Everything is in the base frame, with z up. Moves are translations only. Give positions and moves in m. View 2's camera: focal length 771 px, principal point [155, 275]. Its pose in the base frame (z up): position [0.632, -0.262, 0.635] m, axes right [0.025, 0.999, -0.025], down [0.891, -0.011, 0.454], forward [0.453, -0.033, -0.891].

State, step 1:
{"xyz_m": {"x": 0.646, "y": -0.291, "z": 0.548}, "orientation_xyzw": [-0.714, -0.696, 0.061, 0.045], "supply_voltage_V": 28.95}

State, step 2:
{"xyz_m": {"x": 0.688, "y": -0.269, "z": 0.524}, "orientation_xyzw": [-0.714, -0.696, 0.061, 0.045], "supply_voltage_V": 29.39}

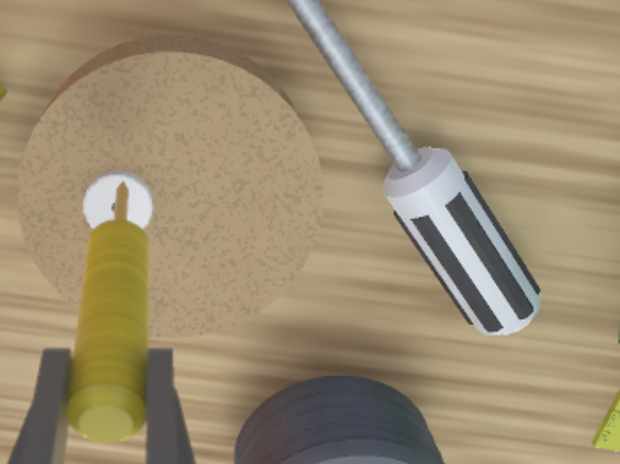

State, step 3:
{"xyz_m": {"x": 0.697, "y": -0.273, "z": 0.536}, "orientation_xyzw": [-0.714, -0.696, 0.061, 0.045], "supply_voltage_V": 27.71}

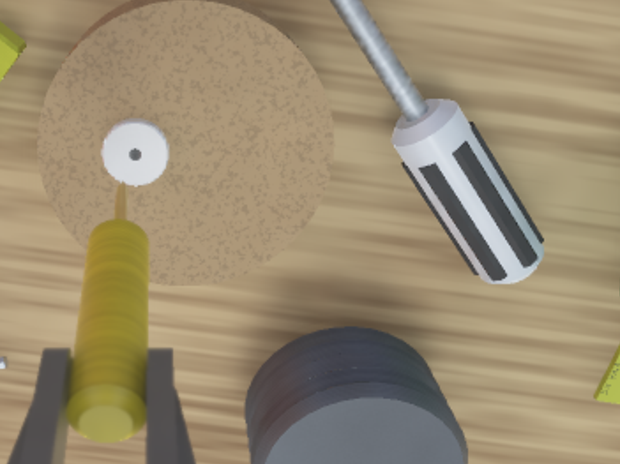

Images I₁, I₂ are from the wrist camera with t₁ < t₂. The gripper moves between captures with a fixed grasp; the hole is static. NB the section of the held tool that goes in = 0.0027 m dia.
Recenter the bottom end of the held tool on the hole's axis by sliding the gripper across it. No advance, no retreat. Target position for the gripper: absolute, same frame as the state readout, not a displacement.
{"x": 0.698, "y": -0.271, "z": 0.536}
